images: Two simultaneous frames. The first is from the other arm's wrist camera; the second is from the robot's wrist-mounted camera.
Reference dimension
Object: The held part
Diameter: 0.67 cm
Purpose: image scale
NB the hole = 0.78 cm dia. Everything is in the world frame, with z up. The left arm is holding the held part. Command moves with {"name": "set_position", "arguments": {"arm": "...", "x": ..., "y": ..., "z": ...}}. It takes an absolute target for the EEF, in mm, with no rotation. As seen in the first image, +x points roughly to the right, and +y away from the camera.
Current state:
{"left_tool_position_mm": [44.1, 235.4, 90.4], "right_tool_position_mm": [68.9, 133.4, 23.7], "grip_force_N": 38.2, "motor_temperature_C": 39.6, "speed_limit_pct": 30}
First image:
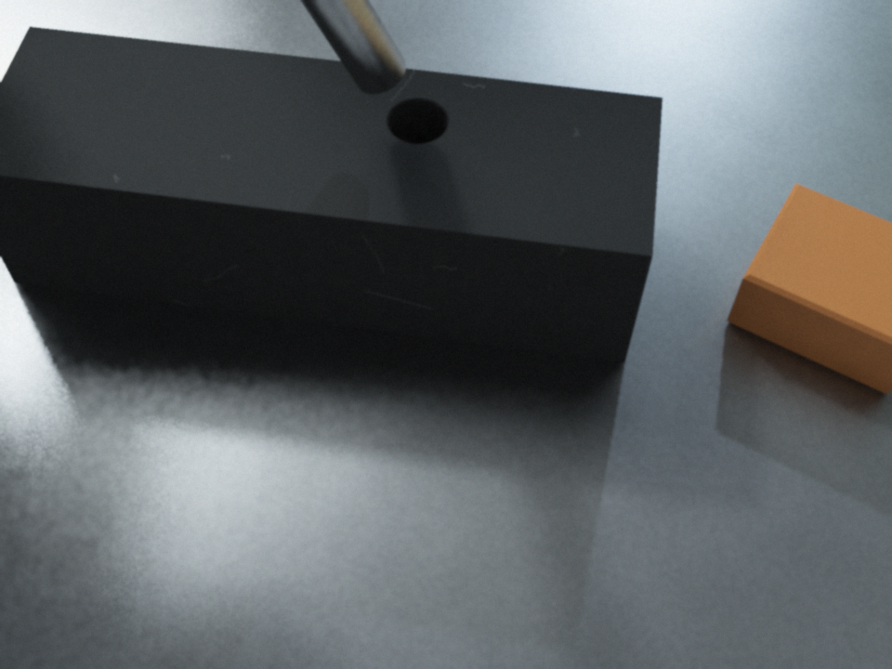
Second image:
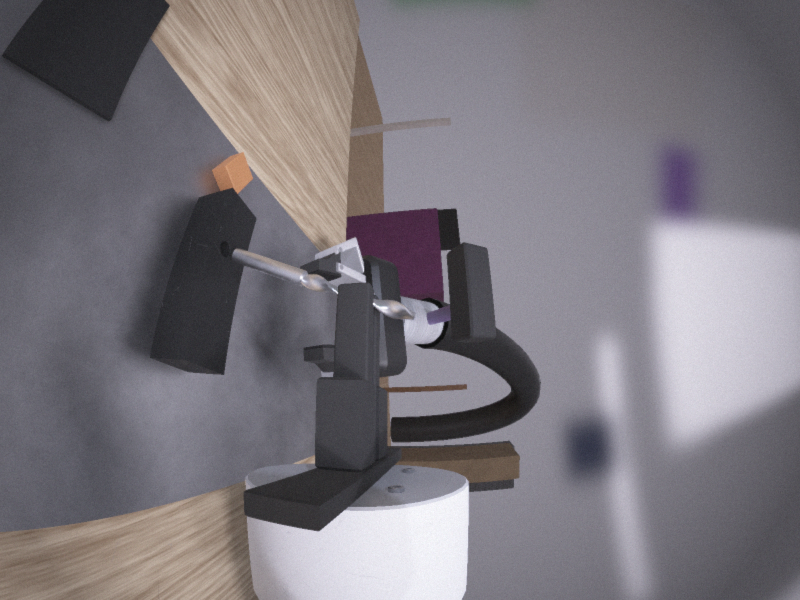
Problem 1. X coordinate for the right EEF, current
68.9

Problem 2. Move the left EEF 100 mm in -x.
{"name": "set_position", "arguments": {"arm": "left", "x": -55.9, "y": 235.4, "z": 90.4}}

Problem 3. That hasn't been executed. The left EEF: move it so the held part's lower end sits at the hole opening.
{"name": "set_position", "arguments": {"arm": "left", "x": 48.3, "y": 235.2, "z": 83.0}}
